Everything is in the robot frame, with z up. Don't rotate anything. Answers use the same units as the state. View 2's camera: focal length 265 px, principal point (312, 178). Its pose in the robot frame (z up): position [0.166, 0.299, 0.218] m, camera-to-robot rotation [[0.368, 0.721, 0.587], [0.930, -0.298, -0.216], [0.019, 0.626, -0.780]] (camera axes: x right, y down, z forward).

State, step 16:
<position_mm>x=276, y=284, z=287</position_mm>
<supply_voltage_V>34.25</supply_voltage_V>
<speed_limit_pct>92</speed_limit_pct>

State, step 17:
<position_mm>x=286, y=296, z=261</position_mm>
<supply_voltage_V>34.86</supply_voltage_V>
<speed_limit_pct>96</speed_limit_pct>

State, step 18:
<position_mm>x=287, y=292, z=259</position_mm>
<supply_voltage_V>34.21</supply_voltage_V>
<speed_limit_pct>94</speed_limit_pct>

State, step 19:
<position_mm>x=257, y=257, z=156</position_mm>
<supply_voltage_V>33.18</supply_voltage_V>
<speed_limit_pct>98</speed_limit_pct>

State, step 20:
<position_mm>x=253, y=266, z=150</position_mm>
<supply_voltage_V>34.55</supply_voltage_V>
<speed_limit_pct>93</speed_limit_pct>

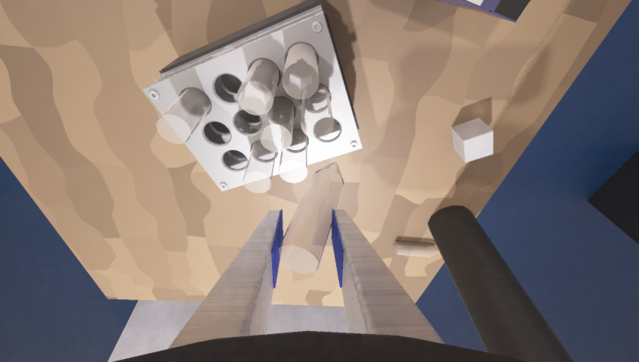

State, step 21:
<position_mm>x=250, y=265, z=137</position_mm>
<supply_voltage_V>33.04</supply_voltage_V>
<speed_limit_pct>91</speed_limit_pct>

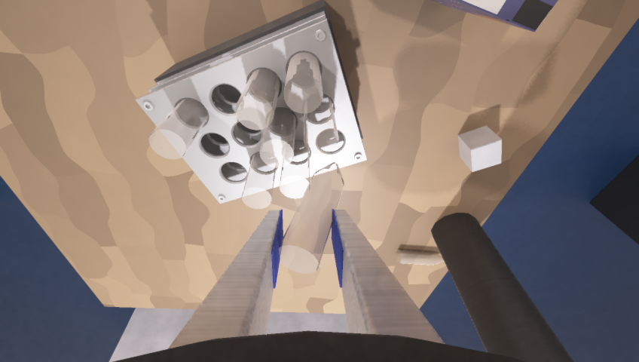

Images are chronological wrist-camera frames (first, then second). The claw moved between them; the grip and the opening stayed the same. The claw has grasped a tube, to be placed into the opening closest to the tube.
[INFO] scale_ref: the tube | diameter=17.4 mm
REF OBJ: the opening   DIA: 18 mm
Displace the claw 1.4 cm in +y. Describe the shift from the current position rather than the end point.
x=0, y=14, z=0
